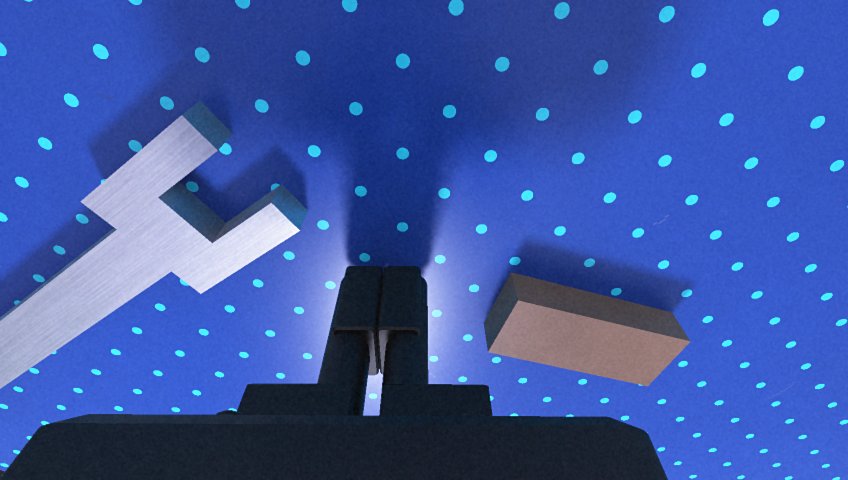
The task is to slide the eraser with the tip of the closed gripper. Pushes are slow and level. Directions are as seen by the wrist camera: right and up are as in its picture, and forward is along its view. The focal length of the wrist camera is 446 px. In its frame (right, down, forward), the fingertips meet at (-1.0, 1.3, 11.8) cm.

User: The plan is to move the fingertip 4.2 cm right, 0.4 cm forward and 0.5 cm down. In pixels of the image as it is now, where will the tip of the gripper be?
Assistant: (538, 306)

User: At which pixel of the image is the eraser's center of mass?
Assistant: (582, 331)

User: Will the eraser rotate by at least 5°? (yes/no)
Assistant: yes

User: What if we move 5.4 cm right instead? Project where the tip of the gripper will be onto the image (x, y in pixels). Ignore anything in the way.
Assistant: (590, 289)
